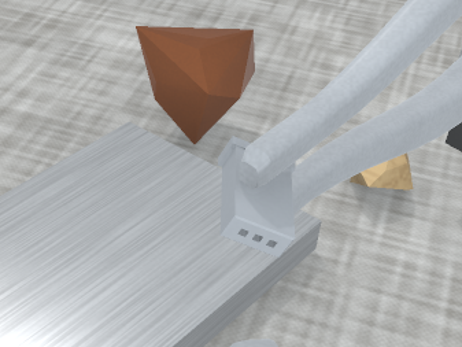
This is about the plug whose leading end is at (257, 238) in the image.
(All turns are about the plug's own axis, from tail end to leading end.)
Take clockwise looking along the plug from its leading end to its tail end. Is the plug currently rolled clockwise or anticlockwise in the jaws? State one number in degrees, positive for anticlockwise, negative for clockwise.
-21.9
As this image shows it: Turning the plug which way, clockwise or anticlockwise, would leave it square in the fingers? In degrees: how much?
21.9 degrees anticlockwise
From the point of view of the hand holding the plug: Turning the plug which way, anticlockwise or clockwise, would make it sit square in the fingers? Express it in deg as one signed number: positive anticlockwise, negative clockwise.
-21.9
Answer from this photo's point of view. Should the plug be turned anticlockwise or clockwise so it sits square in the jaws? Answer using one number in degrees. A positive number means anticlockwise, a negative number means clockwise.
21.9
